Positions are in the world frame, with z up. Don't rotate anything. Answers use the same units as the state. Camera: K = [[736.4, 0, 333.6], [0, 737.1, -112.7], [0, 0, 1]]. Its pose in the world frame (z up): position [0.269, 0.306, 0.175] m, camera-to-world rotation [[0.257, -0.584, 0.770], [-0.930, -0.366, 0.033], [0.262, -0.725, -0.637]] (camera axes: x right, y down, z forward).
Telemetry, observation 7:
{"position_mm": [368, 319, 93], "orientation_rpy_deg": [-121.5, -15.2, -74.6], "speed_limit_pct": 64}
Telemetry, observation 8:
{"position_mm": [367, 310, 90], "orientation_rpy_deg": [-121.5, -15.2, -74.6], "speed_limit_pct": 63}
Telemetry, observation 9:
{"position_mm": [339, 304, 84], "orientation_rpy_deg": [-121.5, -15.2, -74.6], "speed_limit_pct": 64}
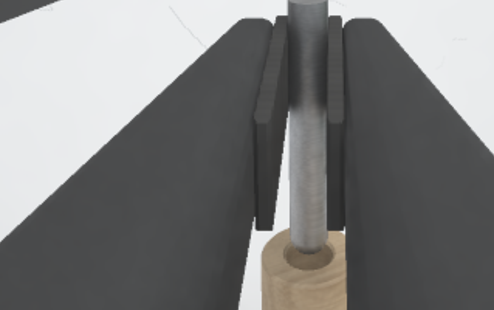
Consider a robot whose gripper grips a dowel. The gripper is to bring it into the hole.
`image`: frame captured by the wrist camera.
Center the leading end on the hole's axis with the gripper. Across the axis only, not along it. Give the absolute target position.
[339, 304, 84]
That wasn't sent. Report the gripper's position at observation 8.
[367, 310, 90]
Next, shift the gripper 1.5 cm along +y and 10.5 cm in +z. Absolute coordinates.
[339, 319, 189]
